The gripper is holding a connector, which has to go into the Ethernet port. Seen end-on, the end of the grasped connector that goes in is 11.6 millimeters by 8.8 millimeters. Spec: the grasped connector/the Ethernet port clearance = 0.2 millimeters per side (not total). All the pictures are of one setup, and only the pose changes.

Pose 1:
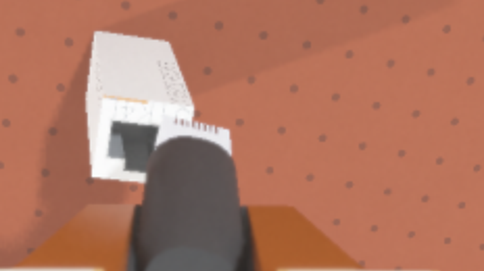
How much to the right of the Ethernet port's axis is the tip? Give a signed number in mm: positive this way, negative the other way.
8.4
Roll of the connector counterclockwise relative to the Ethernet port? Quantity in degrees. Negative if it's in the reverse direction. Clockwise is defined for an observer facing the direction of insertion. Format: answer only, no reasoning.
-4
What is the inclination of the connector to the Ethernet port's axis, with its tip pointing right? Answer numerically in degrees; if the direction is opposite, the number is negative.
7
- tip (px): (191, 139)

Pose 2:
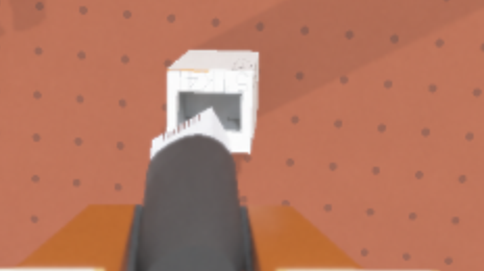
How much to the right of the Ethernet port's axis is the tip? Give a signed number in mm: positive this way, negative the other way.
-1.7
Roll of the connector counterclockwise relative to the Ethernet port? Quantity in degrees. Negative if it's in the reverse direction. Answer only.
31
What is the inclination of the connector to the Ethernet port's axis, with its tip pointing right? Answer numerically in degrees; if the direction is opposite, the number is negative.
-5
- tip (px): (191, 139)

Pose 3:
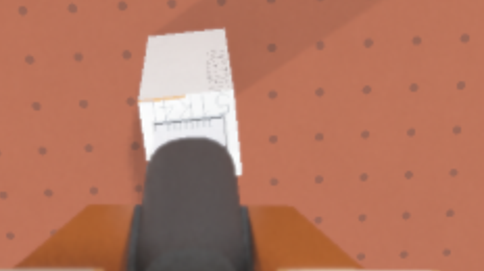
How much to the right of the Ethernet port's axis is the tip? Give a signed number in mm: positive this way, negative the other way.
0.1
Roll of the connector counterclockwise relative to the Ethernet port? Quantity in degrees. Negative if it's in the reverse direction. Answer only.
0
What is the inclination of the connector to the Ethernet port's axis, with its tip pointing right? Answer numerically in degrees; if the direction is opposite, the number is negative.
0
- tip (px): (191, 139)

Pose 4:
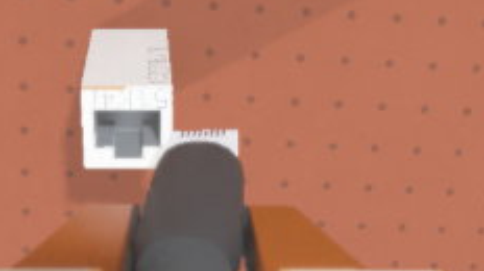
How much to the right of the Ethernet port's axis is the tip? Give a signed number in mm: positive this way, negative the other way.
13.3
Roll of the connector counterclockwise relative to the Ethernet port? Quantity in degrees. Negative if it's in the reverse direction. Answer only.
3
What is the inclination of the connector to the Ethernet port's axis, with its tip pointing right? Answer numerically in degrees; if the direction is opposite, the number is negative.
6
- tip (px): (204, 148)

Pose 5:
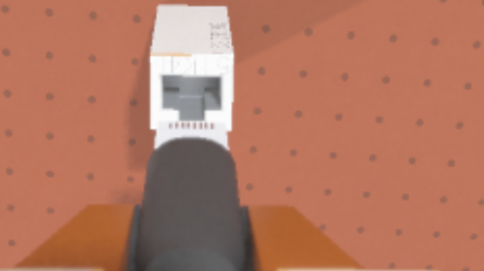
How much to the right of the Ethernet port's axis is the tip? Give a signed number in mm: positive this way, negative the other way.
0.0
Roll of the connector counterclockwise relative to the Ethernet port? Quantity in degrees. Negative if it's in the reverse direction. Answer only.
0
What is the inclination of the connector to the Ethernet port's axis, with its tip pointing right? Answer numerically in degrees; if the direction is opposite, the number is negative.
0
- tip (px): (191, 139)

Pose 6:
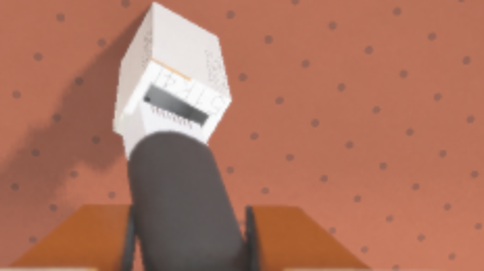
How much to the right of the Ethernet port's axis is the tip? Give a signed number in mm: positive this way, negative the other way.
-1.9
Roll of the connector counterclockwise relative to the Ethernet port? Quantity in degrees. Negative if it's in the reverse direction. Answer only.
3
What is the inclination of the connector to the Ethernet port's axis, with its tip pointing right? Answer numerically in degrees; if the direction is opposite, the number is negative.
-6
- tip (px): (161, 128)

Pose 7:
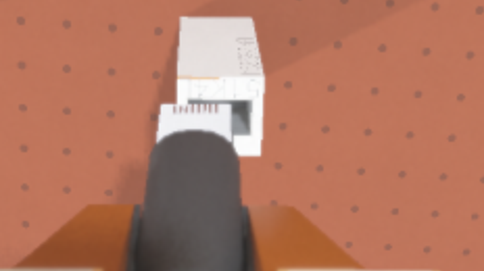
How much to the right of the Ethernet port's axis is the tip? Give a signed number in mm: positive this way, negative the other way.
-4.2
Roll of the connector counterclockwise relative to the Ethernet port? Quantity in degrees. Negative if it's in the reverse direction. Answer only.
2
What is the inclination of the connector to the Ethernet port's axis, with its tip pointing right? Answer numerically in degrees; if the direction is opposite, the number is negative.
1
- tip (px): (196, 121)

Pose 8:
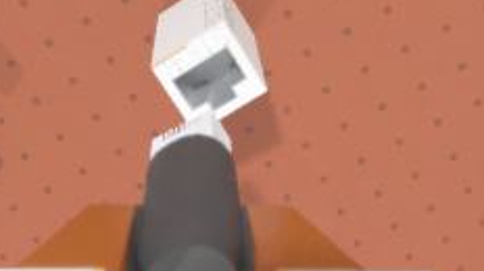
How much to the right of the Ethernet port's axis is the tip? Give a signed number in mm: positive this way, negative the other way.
-3.5
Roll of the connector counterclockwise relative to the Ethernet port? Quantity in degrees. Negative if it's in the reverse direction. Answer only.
-2
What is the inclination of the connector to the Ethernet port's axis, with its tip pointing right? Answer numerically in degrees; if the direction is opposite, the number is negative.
0
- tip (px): (191, 139)
